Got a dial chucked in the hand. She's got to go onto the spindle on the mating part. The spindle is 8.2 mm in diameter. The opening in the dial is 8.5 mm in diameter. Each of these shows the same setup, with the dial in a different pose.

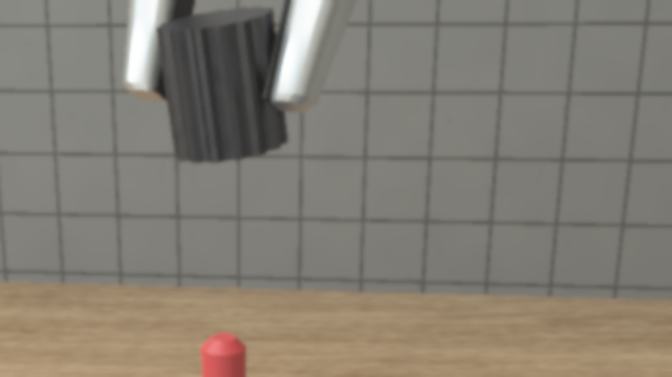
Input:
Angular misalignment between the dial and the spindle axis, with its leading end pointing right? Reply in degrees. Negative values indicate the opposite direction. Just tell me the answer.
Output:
7
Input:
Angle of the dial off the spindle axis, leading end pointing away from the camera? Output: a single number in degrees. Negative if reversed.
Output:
-1
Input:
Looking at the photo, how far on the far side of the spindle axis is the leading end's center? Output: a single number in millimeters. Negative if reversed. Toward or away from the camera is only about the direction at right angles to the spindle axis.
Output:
0
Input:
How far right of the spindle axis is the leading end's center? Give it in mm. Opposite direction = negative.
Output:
2
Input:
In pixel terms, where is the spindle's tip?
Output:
x=223, y=337
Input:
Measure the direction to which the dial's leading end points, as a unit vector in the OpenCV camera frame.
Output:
[0.15, 0.89, 0.43]

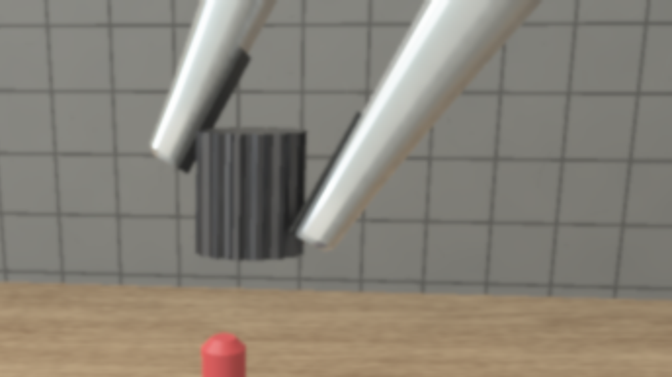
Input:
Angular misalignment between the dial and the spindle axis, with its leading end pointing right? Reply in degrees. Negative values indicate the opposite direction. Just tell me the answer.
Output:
-1
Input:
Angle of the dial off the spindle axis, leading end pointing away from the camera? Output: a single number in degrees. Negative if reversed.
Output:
-9
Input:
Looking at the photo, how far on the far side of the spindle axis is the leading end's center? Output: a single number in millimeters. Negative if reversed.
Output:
6
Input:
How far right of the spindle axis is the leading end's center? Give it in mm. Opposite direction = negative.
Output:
5
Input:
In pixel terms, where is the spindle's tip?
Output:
x=223, y=337
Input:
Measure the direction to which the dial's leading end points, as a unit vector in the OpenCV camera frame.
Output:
[0.01, 0.95, 0.32]

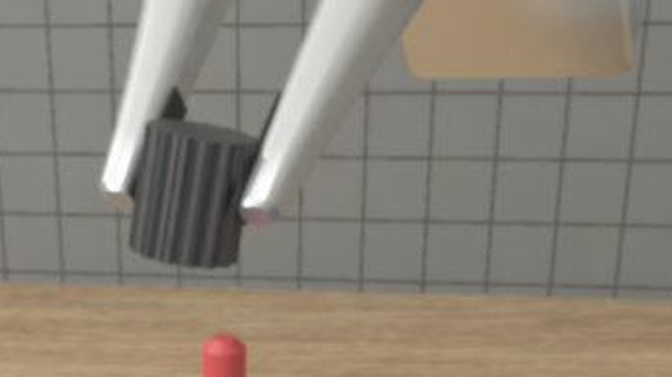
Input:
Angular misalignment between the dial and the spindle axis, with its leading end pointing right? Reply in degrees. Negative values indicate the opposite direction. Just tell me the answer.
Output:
-10
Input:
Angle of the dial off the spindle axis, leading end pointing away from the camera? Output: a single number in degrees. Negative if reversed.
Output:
-3
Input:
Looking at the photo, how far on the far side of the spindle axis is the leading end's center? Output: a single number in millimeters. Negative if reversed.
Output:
0
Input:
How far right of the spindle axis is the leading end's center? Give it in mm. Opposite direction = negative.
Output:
-7
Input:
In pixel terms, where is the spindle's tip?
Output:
x=223, y=337
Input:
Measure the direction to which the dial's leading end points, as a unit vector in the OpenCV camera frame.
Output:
[-0.15, 0.90, 0.40]

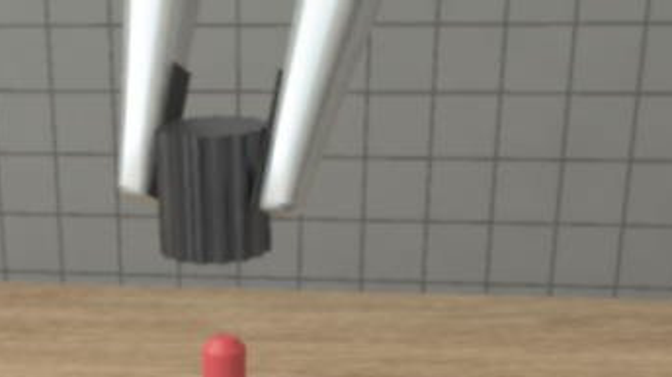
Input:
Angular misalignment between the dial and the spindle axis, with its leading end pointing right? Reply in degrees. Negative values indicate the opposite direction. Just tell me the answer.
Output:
1
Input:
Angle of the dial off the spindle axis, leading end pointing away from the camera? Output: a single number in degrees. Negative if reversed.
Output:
-2
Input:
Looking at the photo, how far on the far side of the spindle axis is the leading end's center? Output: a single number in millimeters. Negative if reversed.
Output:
-1
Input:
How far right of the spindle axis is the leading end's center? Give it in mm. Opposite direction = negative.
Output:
-1
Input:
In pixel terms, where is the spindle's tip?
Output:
x=223, y=337
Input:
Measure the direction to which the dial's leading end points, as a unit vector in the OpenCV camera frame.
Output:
[0.05, 0.90, 0.43]

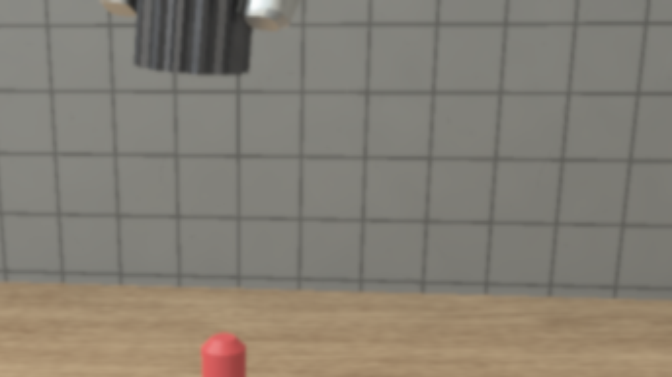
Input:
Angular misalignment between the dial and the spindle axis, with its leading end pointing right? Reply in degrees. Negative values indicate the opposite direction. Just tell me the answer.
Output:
-5
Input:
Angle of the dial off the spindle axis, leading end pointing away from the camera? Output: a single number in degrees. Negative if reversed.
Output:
-5
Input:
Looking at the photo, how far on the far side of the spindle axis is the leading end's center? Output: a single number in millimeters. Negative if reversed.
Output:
2
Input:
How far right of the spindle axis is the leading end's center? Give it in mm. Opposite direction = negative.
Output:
-5
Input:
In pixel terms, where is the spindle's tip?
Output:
x=223, y=337
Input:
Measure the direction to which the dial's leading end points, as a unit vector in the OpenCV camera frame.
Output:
[-0.06, 0.92, 0.38]

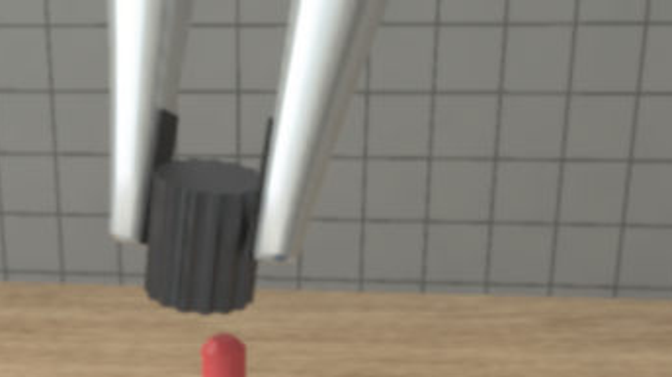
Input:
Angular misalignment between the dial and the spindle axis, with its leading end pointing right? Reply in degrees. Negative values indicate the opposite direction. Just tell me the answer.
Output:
-6
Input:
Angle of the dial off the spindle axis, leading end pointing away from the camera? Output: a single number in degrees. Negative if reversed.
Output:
3
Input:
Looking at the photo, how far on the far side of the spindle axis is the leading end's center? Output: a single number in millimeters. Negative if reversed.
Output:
-3
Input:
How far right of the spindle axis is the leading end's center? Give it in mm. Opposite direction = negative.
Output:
-4
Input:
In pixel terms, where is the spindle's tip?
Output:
x=223, y=337
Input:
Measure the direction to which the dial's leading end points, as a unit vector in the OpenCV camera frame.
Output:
[-0.08, 0.86, 0.51]

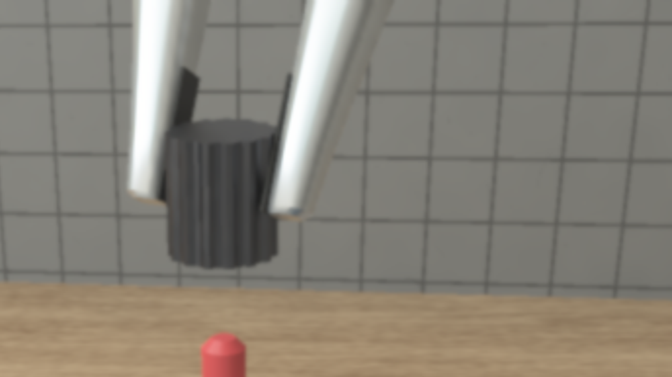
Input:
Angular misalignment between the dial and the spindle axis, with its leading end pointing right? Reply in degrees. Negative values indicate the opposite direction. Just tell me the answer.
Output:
0
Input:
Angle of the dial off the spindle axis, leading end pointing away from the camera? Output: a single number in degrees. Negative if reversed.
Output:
0
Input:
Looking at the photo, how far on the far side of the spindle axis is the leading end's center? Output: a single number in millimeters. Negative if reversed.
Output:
0
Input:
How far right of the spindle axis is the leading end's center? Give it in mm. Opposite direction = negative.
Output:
0
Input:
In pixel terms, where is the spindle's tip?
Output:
x=223, y=337
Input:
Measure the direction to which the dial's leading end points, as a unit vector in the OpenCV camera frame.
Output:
[0.03, 0.89, 0.46]

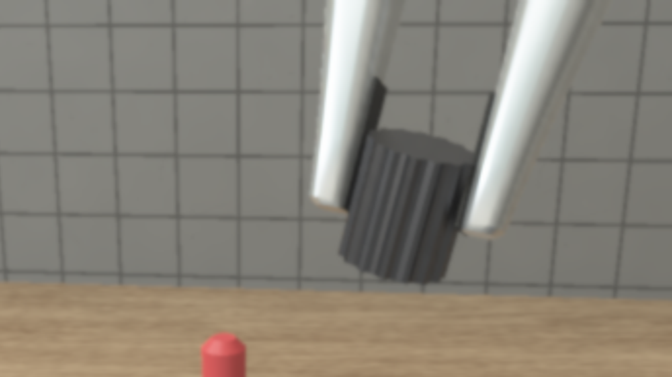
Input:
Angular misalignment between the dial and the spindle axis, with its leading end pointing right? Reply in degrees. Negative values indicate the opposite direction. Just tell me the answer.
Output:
-12
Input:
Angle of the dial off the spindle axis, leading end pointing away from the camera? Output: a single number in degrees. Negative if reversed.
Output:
1
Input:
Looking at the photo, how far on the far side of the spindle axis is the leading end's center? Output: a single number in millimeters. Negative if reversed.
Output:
4
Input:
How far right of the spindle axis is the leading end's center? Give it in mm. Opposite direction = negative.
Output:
30
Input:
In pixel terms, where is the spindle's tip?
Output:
x=223, y=337
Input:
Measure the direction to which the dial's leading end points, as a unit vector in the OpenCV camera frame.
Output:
[-0.18, 0.85, 0.49]
